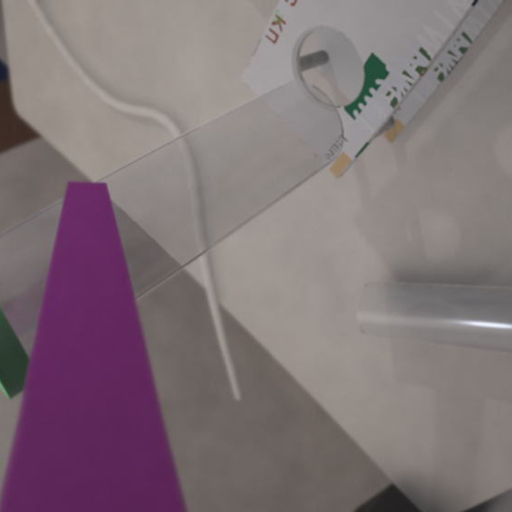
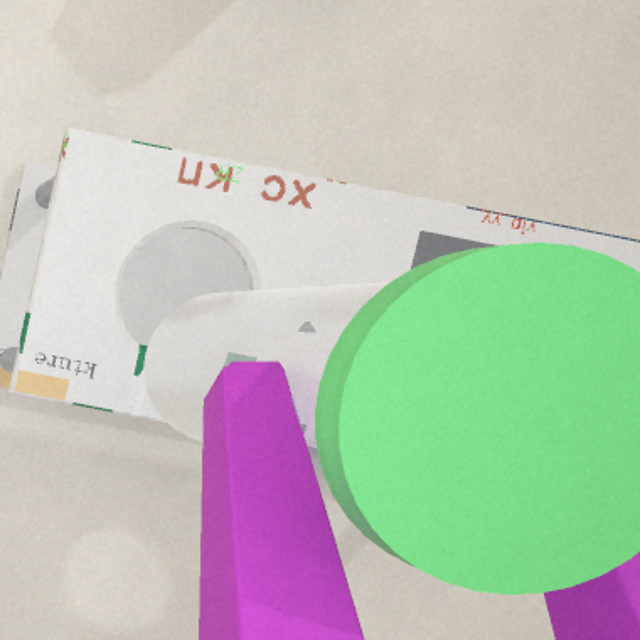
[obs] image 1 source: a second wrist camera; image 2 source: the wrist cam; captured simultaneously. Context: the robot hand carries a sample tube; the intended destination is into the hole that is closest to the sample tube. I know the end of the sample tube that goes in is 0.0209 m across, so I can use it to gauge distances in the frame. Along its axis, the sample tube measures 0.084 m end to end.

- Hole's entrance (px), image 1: (327, 69)
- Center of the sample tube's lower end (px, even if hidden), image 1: (307, 123)
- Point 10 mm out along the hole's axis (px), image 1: (307, 76)
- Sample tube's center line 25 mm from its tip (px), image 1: (235, 166)
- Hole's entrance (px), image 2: (187, 295)
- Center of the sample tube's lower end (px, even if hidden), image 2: (218, 367)
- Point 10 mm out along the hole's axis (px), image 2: (208, 293)
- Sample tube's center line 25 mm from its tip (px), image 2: (272, 377)
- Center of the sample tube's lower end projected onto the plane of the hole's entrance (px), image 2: (167, 362)
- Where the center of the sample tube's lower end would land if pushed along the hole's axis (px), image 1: (355, 99)
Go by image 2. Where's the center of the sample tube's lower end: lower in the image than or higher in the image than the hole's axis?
Lower
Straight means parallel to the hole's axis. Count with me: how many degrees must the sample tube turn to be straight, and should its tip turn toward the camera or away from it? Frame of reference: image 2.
5 degrees, toward the camera.
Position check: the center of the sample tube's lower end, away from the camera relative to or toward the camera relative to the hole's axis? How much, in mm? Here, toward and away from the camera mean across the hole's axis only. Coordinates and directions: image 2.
3 mm toward
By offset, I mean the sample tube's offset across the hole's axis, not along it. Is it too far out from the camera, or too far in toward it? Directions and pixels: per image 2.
Too far in toward the camera, 3 mm.
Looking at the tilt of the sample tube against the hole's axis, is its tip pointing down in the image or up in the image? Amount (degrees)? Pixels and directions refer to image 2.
1° up
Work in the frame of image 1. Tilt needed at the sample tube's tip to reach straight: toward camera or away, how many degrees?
Away, 3°
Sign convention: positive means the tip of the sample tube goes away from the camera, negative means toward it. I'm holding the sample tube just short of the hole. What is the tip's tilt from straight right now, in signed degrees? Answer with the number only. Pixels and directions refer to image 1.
-3
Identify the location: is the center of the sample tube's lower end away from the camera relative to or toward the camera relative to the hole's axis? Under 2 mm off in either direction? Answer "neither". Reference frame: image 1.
Toward
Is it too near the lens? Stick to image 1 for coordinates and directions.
Yes
